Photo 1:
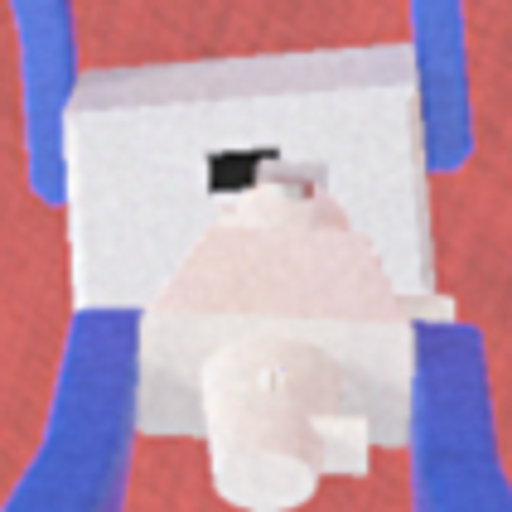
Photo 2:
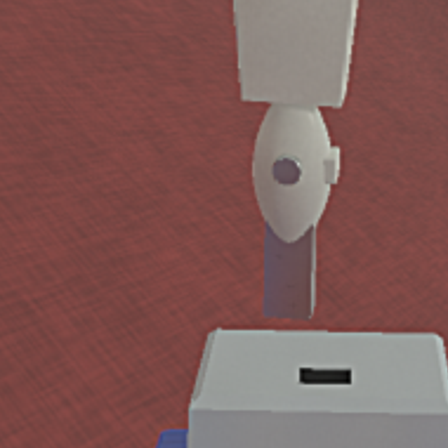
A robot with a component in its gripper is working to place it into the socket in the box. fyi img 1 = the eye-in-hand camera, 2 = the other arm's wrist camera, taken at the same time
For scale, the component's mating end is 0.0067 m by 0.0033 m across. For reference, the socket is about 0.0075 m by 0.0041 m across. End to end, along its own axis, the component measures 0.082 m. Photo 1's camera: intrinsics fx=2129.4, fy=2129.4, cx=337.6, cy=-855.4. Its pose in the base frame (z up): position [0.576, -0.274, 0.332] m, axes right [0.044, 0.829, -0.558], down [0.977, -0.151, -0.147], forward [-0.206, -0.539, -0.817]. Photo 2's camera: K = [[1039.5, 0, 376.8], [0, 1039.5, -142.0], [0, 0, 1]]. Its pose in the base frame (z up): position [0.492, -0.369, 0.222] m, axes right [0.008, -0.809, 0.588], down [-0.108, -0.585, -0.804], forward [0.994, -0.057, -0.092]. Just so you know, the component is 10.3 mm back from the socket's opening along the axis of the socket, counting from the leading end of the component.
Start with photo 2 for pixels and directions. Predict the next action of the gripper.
Swing the component's back end 6° farther from the camera, pivoting on its leading end. Turn it 7° counterclockwise, as seen from its back end. Shift the component 6 mm right and 2 mm farther from the camera. Then push it straight in.
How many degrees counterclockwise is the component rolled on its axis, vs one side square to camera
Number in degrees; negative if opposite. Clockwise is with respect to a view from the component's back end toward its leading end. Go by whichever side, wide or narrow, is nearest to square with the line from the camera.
-10
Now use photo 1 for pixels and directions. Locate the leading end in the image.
(293, 178)
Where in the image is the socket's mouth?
(243, 170)
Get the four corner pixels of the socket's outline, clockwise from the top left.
(205, 152), (278, 146), (281, 188), (208, 194)
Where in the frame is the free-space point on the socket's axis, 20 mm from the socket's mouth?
(234, 242)
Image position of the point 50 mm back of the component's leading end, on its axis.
(279, 327)
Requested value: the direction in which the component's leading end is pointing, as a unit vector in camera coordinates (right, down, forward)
[0.00, 0.25, 0.97]
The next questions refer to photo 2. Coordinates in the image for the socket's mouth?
(325, 376)
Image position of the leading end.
(288, 312)
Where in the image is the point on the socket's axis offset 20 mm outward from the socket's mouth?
(330, 239)
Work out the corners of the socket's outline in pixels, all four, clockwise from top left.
(300, 368), (351, 369), (351, 384), (298, 383)
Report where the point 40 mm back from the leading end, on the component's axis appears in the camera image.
(295, 38)
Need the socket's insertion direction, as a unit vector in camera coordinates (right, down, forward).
[-0.04, 1.00, 0.04]
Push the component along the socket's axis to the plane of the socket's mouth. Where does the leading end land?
(286, 383)
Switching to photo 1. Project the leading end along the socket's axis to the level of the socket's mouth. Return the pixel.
(295, 144)
